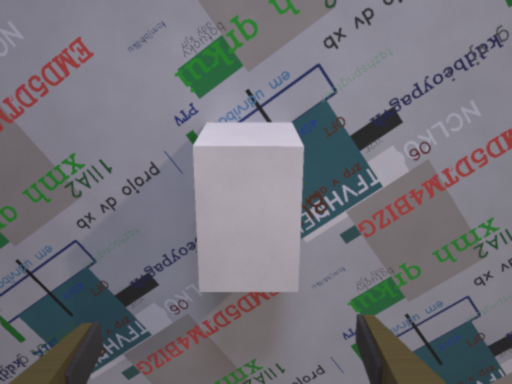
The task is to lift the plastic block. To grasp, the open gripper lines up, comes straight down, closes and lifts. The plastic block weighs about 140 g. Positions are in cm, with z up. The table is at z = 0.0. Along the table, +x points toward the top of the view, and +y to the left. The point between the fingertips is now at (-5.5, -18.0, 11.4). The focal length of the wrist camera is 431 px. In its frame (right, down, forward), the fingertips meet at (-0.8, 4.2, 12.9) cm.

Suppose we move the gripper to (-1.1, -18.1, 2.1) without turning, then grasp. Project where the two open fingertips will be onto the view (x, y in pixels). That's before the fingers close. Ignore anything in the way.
(158, 131) and (319, 127)

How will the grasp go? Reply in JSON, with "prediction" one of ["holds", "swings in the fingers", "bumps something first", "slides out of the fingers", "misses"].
{"prediction": "holds"}

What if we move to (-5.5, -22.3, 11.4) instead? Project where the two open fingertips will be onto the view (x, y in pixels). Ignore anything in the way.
(244, 333) and (497, 326)

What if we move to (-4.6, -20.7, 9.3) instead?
(199, 273) and (424, 267)

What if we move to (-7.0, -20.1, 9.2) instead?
(184, 332) and (396, 326)

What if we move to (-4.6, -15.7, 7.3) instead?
(73, 248) and (272, 242)

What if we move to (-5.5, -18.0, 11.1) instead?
(105, 328) and (353, 321)
